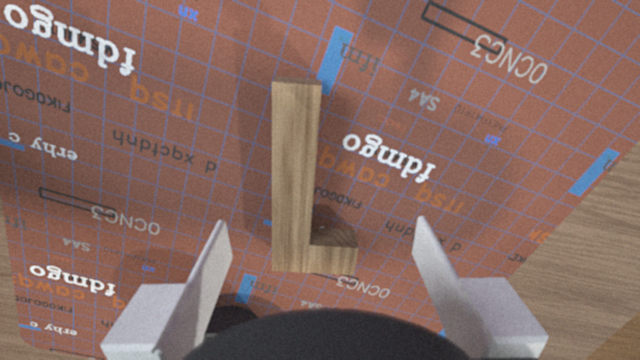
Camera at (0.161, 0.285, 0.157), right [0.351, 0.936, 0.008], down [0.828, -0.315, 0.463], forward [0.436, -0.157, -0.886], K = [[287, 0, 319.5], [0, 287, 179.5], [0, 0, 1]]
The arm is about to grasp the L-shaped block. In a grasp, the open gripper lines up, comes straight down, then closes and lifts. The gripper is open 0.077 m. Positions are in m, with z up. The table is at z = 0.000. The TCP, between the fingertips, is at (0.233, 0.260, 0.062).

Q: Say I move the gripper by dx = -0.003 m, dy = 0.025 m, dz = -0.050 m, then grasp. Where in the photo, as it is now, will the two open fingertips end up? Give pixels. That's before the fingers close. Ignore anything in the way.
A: (291, 164) and (430, 161)

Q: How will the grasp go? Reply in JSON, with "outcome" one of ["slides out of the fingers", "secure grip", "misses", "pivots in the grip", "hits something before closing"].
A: {"outcome": "hits something before closing"}

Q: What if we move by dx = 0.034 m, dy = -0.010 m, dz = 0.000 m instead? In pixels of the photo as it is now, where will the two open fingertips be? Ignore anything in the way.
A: (246, 297) and (408, 294)

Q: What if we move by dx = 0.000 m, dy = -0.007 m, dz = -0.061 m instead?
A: (247, 177) and (373, 174)

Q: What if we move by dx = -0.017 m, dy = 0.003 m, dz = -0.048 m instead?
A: (243, 156) and (386, 153)

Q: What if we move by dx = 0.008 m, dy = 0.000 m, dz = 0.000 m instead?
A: (239, 253) and (418, 250)

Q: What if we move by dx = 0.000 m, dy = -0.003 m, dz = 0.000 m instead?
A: (223, 241) and (407, 237)

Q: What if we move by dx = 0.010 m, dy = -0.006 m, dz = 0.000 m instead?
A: (228, 260) and (405, 256)

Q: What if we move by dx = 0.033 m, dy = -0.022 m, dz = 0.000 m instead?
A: (223, 302) and (384, 299)
